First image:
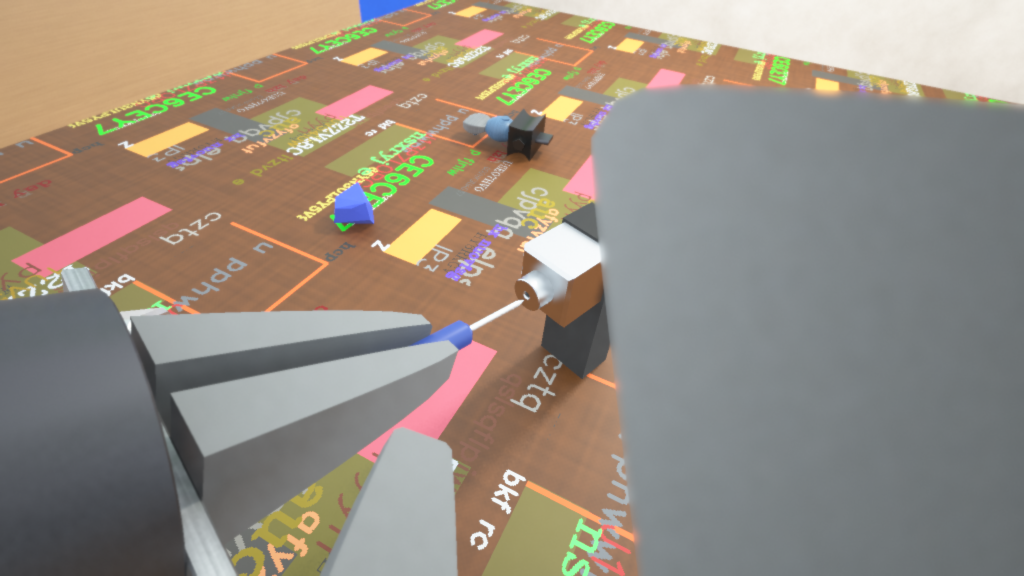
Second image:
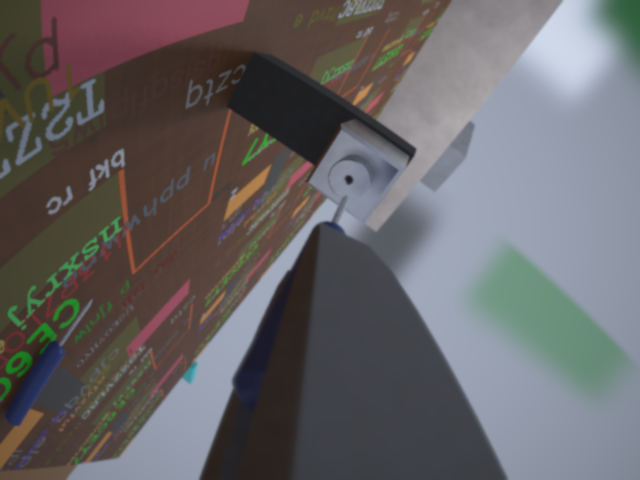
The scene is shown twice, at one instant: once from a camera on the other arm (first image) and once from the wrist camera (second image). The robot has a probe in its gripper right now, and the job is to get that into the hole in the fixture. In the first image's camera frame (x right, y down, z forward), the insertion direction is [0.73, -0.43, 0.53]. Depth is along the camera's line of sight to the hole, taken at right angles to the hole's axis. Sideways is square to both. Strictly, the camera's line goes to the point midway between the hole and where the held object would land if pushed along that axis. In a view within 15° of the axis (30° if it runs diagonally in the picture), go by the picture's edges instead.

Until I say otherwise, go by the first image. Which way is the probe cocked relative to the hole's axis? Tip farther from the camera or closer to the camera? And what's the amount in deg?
Farther, 6°
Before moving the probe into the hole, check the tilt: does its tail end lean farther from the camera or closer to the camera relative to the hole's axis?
Closer
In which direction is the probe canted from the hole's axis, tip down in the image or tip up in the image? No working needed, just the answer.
Down
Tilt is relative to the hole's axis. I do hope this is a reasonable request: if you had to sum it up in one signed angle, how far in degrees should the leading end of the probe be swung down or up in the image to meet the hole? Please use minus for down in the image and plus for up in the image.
+3°
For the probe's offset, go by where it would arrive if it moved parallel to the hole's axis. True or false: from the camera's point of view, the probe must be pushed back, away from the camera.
True
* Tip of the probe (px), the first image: (523, 300)
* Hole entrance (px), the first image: (526, 295)
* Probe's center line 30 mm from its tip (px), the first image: (466, 331)
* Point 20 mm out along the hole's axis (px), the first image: (490, 318)
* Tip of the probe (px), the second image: (346, 195)
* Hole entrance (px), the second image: (348, 179)
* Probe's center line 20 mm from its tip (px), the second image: (336, 219)
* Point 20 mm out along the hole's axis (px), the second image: (332, 195)
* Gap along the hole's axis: 5 mm
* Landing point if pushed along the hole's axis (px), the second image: (350, 191)
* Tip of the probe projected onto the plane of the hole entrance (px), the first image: (532, 294)
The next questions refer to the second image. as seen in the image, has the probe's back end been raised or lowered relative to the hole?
it's been lowered.
